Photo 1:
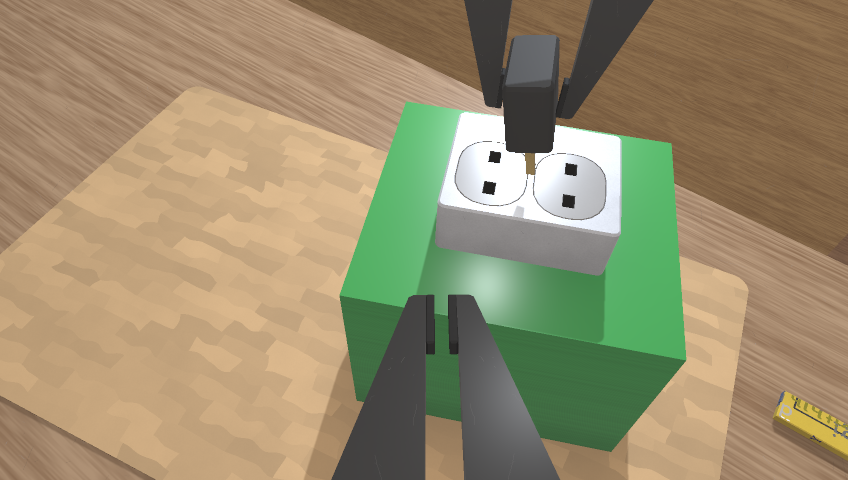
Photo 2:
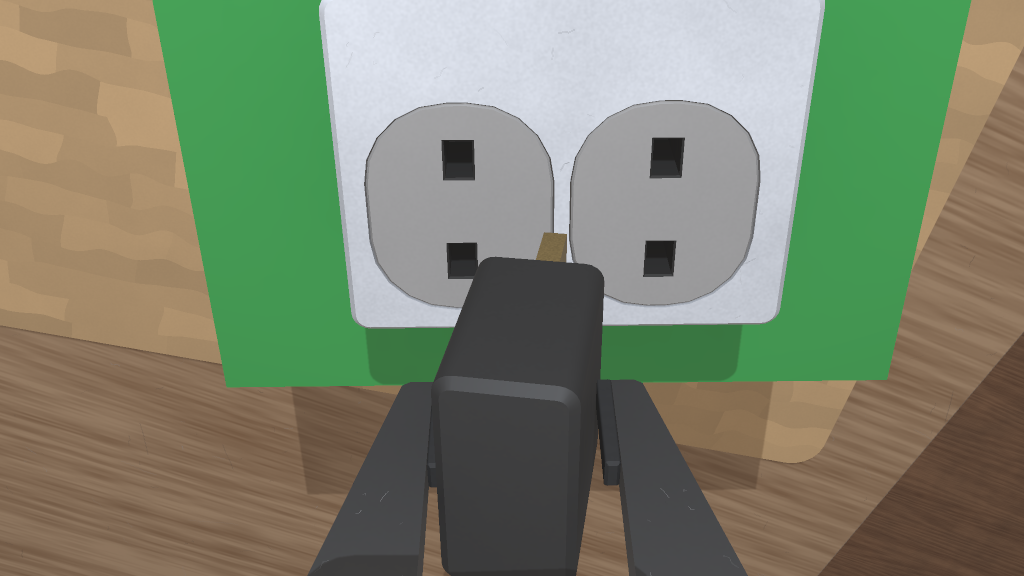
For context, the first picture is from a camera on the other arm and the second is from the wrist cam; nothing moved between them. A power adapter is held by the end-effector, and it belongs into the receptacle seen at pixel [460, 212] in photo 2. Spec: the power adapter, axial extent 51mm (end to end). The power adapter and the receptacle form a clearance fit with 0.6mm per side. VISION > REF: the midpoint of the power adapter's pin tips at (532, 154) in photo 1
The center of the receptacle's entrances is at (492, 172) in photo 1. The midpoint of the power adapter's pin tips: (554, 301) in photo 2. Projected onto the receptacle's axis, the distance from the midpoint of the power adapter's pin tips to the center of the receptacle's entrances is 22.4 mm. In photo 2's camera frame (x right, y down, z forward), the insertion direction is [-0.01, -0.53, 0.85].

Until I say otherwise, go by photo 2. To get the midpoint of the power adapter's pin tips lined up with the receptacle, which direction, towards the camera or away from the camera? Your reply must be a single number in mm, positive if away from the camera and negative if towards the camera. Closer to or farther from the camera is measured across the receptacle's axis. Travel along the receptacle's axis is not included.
-6.0
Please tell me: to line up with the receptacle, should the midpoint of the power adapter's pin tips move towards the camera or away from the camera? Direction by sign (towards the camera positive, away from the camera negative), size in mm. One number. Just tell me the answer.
6.0
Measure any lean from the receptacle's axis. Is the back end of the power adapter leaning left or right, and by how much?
Left, 10°
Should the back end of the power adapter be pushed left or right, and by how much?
Right, 10°
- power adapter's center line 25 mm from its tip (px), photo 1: (532, 111)
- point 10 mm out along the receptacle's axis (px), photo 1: (494, 157)
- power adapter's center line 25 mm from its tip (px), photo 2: (533, 384)
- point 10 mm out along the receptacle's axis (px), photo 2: (458, 237)
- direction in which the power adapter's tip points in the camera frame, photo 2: [0.17, -0.52, 0.83]
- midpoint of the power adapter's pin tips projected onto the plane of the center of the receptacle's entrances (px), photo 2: (550, 239)
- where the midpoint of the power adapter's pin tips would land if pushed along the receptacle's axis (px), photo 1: (525, 186)
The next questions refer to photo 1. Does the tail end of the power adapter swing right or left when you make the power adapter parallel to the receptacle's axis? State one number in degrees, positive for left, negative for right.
-10
